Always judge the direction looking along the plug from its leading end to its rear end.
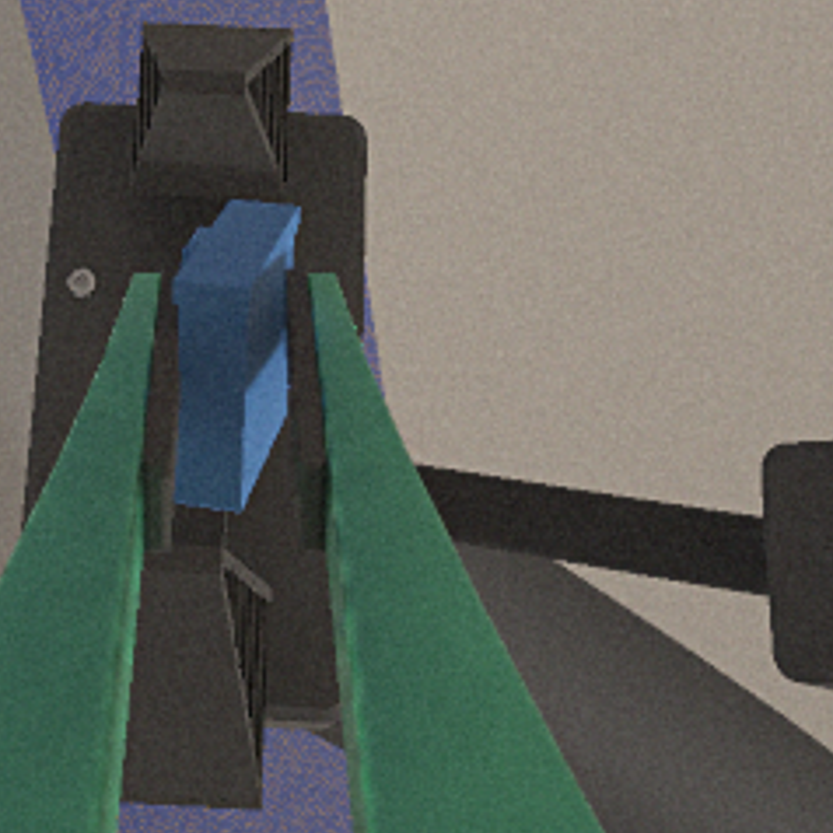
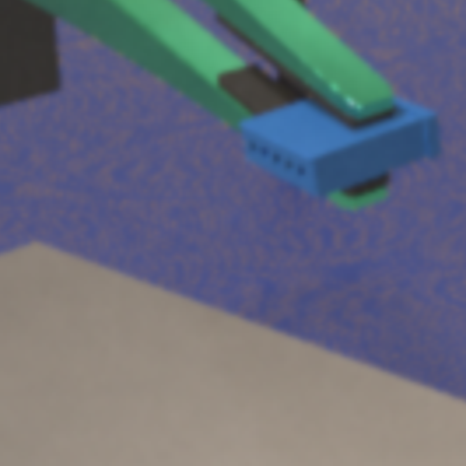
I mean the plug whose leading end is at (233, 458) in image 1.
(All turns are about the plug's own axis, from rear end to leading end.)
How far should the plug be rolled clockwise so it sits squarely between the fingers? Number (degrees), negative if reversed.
13
